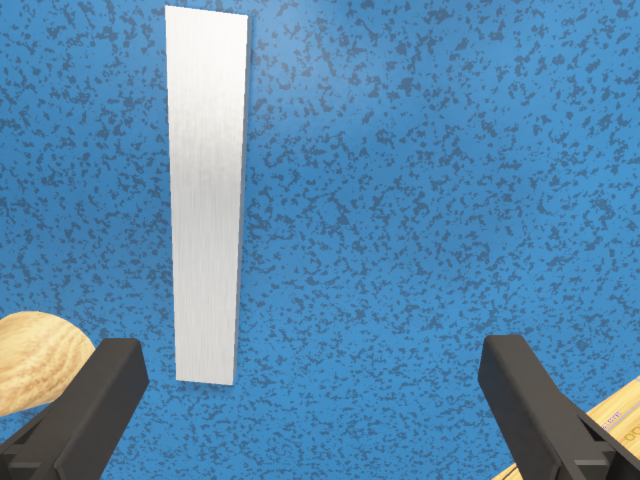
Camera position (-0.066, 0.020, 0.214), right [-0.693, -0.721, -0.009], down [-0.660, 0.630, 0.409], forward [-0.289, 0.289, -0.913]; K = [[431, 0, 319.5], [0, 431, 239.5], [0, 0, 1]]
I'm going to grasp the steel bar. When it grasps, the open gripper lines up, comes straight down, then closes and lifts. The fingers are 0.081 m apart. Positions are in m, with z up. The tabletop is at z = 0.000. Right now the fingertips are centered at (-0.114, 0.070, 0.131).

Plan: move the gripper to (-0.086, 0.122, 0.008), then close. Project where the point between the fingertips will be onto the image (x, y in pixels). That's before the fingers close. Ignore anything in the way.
(208, 226)

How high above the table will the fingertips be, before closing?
0.008 m

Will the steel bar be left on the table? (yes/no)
no
